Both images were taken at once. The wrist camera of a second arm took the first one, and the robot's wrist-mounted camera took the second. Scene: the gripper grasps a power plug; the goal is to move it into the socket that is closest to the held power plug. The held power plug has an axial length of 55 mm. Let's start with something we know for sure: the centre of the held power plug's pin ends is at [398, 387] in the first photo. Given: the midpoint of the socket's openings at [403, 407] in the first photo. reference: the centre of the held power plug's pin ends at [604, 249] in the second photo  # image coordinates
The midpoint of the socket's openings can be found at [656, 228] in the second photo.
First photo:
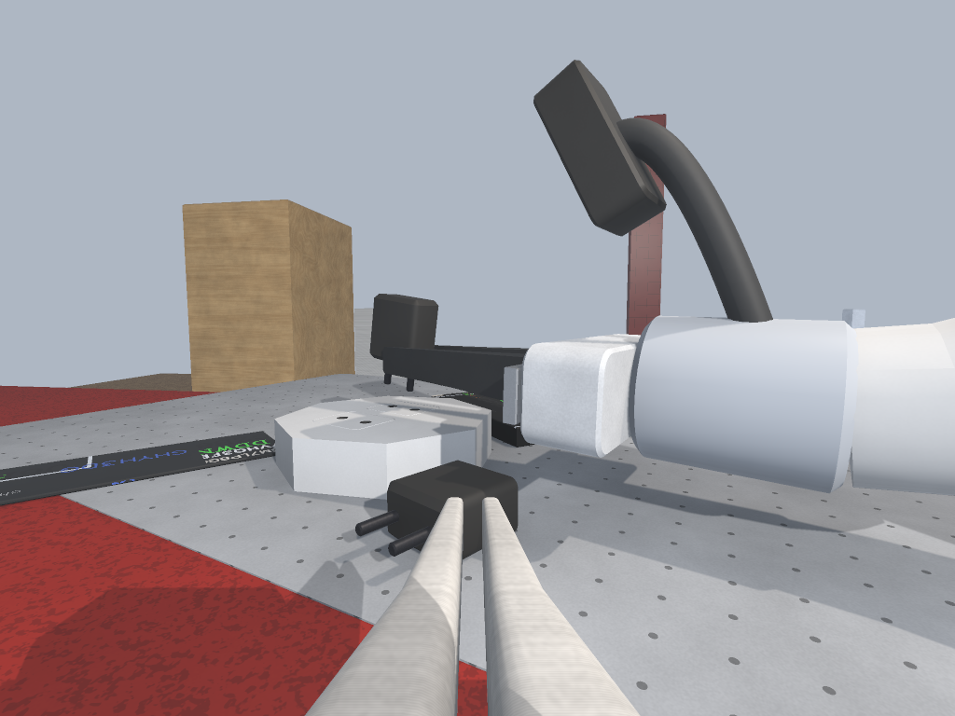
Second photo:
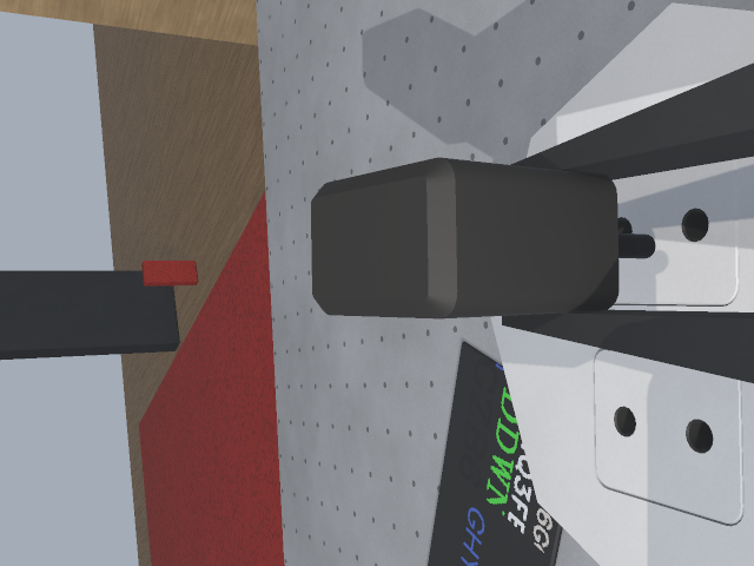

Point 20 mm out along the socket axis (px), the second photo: [577, 226]
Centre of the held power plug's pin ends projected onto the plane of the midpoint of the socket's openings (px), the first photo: [398, 409]
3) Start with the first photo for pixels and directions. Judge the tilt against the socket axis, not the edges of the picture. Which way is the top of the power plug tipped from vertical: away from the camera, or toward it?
toward
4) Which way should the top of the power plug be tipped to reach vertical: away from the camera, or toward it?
away
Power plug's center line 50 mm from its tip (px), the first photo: [405, 306]
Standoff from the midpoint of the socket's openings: 0.0136 m
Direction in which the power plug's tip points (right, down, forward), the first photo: [-0.12, 0.98, 0.17]
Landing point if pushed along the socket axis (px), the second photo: [656, 249]
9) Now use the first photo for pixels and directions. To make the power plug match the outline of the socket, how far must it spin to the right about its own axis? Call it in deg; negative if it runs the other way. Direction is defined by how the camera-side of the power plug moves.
0
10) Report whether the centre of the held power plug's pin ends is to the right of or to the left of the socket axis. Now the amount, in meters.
Left, 0.0029 m
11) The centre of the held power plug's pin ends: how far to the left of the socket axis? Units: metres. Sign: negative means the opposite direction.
0.0029
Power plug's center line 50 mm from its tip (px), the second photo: [392, 244]
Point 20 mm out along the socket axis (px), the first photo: [402, 376]
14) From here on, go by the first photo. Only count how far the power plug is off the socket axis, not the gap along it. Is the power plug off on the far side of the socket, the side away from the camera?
No
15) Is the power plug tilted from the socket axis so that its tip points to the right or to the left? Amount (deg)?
Left, 6°
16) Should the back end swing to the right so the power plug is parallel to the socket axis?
No
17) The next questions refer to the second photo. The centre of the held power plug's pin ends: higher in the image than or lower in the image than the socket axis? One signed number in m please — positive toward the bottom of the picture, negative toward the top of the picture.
0.0041
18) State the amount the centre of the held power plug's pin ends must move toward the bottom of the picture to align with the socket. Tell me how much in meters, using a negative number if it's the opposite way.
-0.0041
